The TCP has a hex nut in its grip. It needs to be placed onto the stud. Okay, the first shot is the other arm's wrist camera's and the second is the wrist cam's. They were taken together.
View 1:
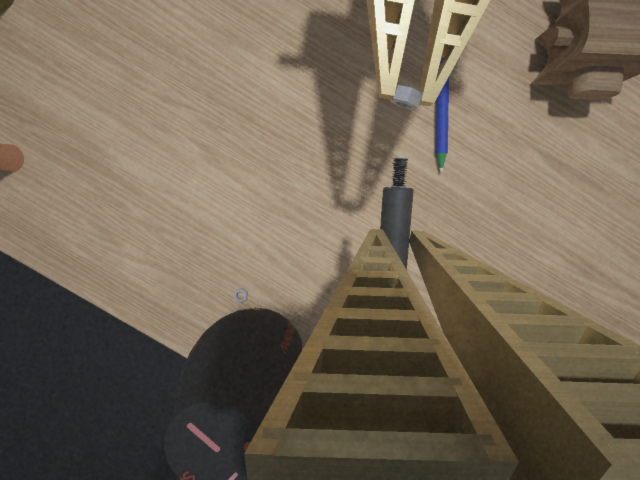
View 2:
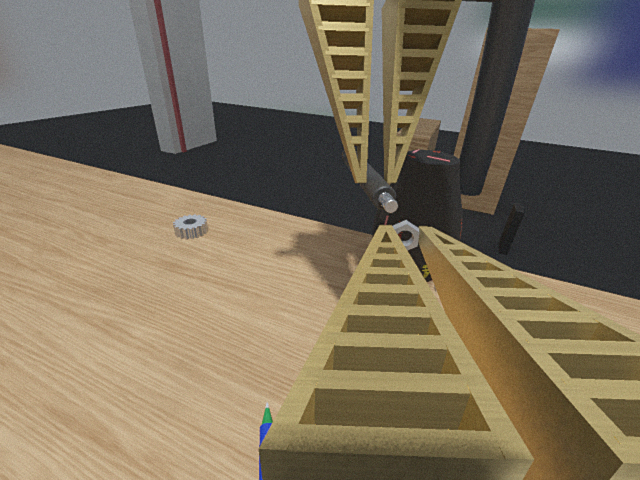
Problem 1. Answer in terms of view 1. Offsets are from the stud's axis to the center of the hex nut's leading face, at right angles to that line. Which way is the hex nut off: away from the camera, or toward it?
away
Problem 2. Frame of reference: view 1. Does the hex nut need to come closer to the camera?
Yes.
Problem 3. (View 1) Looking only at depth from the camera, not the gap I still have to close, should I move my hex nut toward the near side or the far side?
Toward the near side.
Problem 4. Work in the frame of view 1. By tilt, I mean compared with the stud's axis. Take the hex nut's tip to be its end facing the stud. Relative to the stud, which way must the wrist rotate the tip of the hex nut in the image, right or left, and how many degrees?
Right, 17 degrees
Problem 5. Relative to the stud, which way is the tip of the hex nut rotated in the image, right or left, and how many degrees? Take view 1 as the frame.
Left, 17 degrees
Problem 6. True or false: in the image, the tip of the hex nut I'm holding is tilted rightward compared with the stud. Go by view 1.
False
